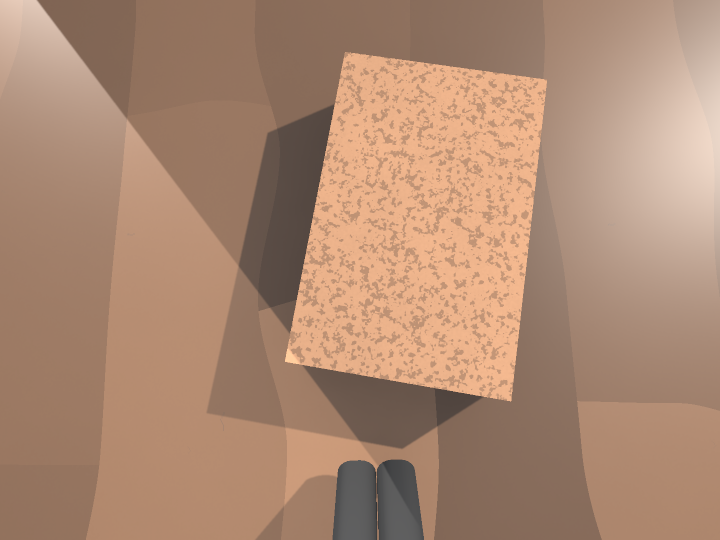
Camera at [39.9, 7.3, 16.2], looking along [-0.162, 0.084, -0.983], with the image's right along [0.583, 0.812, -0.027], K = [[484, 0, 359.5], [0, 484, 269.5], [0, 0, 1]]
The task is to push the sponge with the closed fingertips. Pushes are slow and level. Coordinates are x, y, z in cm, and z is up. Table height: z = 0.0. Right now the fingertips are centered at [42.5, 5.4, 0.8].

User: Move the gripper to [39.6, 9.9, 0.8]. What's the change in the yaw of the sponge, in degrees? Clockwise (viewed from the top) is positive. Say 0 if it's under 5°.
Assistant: -12

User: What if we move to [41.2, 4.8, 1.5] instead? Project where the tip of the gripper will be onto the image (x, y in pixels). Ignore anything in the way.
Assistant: [333, 447]
